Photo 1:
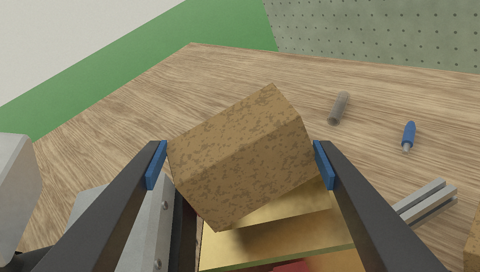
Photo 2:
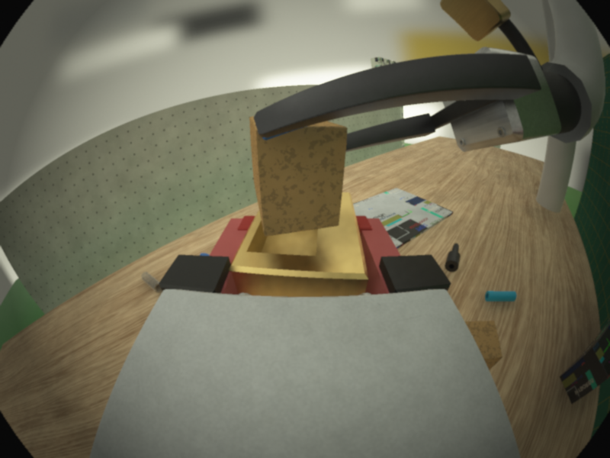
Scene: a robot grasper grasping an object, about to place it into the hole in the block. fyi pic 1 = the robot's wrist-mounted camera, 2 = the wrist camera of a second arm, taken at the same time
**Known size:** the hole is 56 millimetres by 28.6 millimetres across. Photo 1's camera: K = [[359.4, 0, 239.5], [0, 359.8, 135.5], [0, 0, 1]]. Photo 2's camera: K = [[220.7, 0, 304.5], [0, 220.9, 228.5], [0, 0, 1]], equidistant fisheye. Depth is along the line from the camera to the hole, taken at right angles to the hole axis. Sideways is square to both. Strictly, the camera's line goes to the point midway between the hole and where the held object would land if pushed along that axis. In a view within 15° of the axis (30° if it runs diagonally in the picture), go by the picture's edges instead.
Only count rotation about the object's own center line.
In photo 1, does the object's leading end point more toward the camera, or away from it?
away
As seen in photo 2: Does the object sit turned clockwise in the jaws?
no
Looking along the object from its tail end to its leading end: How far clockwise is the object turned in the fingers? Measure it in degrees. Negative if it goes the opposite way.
-20
